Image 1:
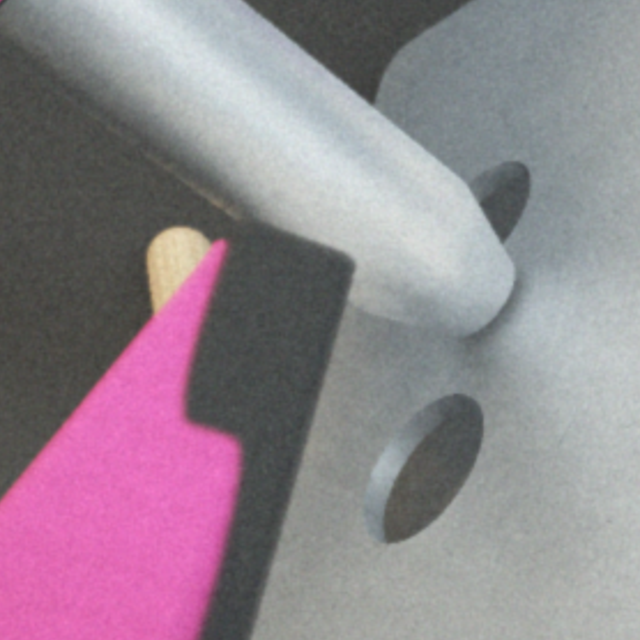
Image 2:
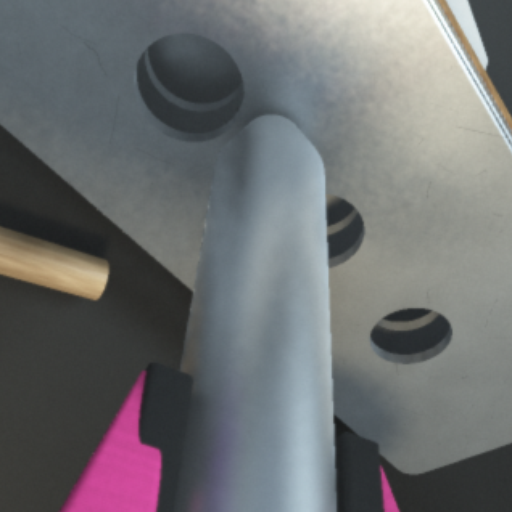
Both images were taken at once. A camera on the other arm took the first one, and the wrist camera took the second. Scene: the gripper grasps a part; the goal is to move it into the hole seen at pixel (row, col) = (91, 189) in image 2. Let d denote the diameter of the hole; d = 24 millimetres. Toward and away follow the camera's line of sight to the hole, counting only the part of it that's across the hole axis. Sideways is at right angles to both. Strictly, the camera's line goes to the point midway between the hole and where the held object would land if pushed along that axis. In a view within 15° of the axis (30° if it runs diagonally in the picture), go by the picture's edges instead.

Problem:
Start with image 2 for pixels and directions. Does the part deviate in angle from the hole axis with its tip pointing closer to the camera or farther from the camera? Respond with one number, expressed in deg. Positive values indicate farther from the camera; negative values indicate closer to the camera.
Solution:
0
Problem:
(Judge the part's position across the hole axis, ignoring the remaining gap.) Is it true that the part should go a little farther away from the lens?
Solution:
No
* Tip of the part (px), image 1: (480, 297)
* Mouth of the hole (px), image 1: (475, 222)
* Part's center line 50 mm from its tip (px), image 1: (212, 91)
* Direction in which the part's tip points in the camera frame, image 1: [0.62, 0.53, 0.58]
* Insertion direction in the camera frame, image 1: [0.62, 0.53, 0.58]
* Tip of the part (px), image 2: (271, 143)
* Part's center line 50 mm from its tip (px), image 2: (261, 291)
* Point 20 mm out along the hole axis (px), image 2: (176, 138)
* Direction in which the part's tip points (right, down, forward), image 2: [0.06, -0.75, 0.66]
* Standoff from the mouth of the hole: 1 mm
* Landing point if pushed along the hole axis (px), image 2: (271, 140)
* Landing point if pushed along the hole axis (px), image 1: (486, 302)
